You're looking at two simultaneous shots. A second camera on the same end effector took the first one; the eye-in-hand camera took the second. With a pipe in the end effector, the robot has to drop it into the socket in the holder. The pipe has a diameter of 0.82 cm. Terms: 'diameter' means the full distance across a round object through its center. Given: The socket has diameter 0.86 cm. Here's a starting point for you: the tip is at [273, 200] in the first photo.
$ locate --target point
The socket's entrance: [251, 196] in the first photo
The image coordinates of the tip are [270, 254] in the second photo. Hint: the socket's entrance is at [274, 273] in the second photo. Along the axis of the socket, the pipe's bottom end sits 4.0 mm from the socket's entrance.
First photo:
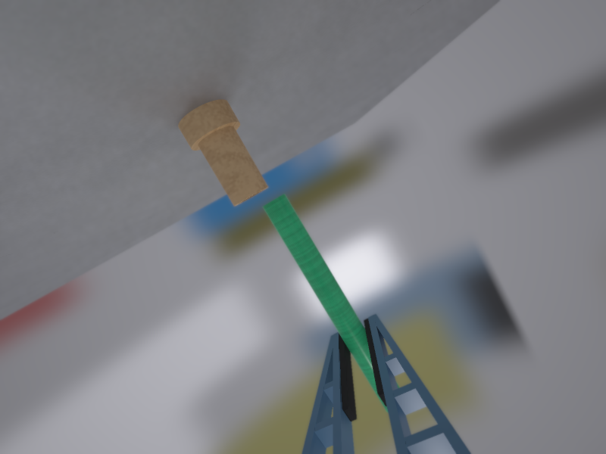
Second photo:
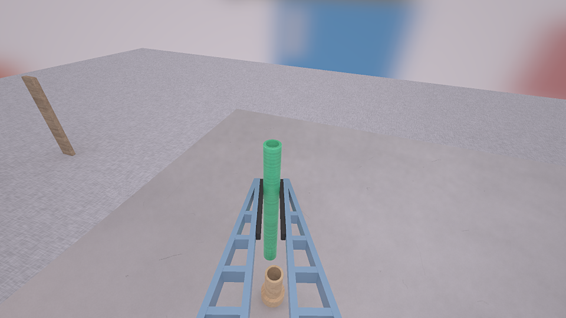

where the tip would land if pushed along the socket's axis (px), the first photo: [267, 189]
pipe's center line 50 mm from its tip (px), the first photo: [351, 330]
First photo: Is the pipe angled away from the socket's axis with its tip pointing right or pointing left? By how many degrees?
left, 1 degree
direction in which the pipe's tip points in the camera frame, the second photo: [-0.02, 0.82, 0.58]
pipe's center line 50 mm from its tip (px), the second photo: [271, 196]
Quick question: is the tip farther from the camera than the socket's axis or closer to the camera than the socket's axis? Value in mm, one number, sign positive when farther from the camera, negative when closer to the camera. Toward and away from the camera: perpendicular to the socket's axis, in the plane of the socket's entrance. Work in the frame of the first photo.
9.0
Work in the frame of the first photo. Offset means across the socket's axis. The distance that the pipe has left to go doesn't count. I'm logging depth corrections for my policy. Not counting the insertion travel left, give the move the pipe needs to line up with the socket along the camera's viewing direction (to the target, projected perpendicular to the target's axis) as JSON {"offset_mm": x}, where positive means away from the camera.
{"offset_mm": -9.0}
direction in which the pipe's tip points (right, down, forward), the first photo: [-0.51, -0.86, -0.11]
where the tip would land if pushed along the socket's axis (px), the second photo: [269, 258]
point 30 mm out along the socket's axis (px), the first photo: [303, 285]
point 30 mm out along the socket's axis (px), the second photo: [276, 242]
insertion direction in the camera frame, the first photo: [-0.49, -0.86, -0.12]
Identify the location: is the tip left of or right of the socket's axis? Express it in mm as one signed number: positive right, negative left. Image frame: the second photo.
-3.3
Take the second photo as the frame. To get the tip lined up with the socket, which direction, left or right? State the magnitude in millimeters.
right, 3.3 mm
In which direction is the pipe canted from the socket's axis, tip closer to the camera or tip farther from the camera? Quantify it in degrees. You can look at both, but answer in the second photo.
farther, 1 degree
